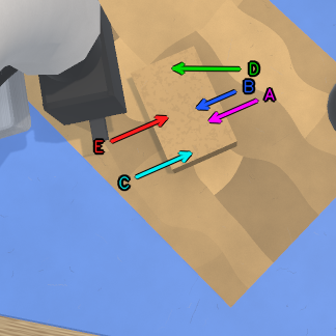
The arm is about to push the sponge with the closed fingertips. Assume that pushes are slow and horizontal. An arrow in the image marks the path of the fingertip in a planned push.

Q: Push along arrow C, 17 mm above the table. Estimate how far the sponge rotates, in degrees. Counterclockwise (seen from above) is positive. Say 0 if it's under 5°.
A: 21

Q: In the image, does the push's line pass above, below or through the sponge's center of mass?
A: Below it

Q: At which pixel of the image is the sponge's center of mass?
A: (184, 110)

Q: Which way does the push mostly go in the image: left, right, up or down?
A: right
